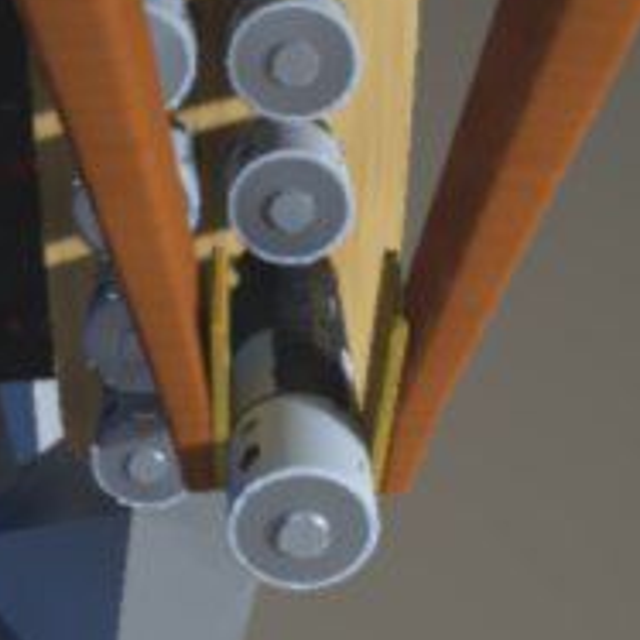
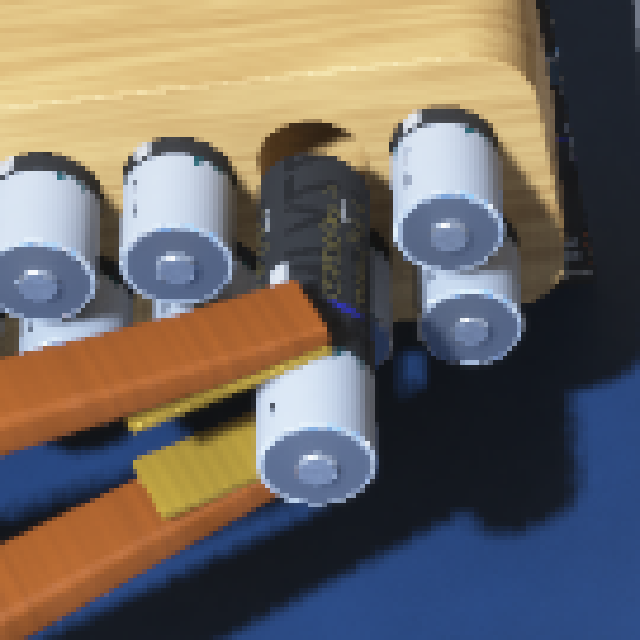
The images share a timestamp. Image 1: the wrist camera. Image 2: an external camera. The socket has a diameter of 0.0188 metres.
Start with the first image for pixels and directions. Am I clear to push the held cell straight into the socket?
Yes. It's lined up and straight, so slide it straight in.
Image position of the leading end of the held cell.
(285, 305)
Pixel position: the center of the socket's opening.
(282, 285)
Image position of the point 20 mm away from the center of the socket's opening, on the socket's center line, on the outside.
(286, 336)
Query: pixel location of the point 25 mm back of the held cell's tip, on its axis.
(291, 375)
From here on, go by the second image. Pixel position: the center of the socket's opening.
(313, 163)
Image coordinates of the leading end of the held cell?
(314, 192)
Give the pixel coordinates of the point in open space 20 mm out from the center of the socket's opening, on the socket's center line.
(313, 240)
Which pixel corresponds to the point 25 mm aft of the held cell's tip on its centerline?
(315, 292)
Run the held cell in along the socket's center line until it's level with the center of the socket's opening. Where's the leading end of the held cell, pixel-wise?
(313, 162)
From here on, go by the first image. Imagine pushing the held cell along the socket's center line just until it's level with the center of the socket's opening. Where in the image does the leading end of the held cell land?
(283, 285)
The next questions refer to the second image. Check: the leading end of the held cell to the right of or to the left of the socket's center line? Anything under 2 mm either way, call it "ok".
ok
